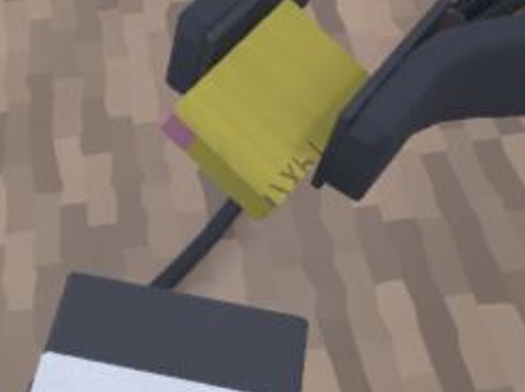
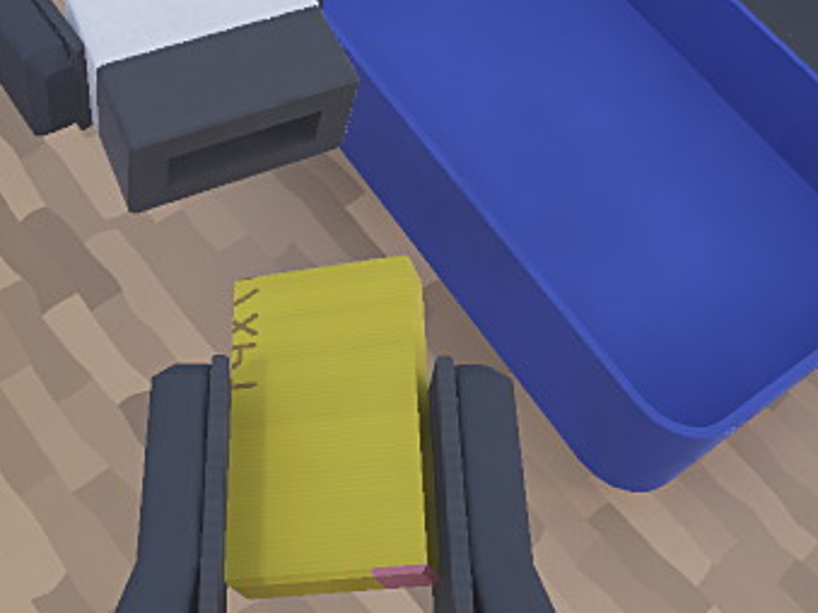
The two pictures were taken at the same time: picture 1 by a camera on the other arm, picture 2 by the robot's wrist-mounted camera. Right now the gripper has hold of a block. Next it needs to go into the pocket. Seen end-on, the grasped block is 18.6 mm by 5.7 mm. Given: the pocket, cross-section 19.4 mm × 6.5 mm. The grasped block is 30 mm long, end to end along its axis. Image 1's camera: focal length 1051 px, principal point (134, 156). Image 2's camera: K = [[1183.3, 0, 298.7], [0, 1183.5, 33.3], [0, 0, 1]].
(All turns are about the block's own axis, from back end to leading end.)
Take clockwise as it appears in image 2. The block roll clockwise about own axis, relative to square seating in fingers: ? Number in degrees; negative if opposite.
-18
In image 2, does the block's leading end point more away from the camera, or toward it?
away
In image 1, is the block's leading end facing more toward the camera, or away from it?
toward
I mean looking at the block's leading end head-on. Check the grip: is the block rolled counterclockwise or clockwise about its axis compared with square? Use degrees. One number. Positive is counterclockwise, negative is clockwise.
-18
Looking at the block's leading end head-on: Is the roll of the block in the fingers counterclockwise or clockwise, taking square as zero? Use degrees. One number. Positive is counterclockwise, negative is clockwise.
-18
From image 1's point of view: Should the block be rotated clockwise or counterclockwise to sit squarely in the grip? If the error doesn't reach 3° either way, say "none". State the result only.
counterclockwise
